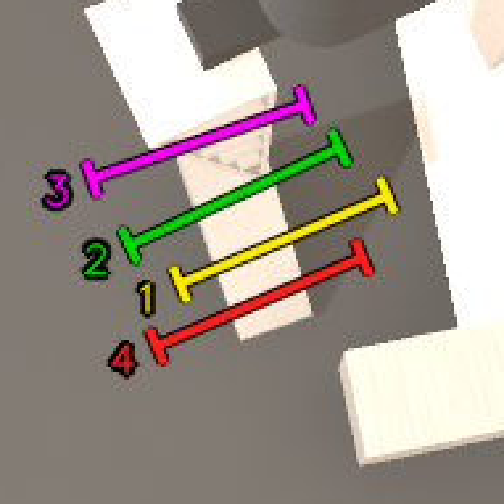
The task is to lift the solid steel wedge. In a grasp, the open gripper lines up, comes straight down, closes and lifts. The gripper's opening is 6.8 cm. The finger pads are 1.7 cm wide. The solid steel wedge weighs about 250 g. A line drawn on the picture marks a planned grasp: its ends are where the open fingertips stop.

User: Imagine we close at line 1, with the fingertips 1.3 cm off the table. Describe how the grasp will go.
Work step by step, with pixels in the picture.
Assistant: Open fingertips: (180, 283) and (387, 196)
Way in: clear.
The fingers overlap it by 1.3 cm from their tips.
Width at the pads: 2.4 cm
Once gripped, the pads press on it about 5° from head-on.
Weight: about 250 g
Center of mass: (235, 206), 1.4 cm horizontally from the middle of where it's gripped
The pads can hold that.
Answer: It's held firmly, and lifts cleanly.
